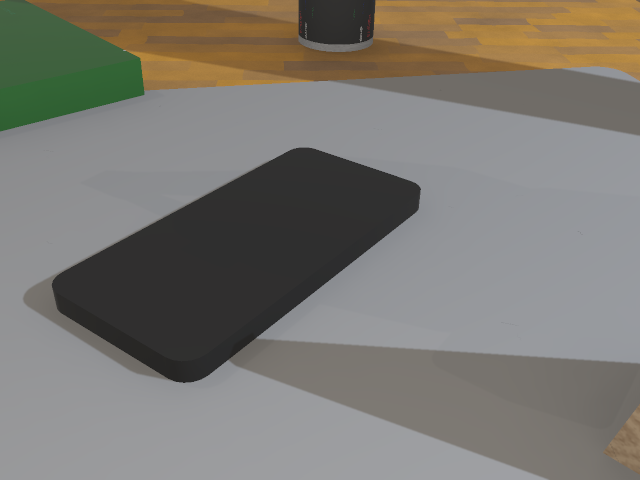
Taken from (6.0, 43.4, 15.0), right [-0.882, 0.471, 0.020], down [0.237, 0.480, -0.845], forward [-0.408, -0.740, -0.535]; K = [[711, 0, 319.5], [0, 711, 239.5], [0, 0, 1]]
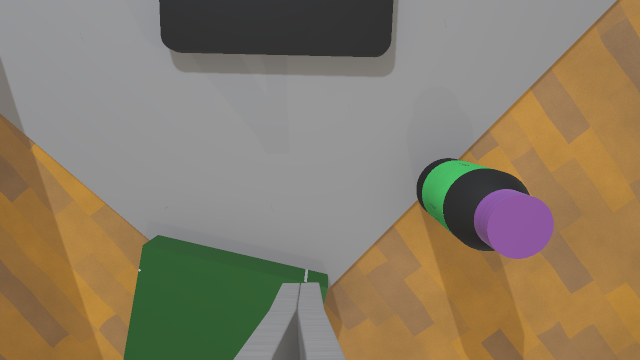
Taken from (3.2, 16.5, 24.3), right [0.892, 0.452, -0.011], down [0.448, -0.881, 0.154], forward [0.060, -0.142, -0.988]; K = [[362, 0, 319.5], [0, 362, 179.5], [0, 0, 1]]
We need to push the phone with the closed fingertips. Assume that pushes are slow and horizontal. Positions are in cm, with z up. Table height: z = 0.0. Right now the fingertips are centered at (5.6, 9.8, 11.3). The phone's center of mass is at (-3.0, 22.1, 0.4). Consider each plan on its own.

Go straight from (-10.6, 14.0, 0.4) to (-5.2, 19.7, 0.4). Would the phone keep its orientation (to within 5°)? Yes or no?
Yes

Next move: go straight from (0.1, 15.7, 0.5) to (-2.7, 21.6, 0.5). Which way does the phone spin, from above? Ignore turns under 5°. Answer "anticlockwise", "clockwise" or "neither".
neither

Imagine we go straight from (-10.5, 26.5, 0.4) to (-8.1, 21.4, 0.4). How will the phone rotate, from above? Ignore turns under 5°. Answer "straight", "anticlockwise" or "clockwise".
anticlockwise

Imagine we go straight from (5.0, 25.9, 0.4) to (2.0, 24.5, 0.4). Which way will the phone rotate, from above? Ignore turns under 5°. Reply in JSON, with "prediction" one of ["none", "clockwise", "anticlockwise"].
{"prediction": "none"}

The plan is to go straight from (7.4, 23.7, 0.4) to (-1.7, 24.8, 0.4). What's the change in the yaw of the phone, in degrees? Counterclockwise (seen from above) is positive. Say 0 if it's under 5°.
14

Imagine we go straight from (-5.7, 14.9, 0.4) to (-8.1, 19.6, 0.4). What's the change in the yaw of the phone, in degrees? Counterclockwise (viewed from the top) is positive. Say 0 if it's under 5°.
-25

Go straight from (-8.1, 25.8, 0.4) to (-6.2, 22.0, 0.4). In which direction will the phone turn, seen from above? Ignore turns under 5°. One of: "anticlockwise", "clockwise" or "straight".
anticlockwise

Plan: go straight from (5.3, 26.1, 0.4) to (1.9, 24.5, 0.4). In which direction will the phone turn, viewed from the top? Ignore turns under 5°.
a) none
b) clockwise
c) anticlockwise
a
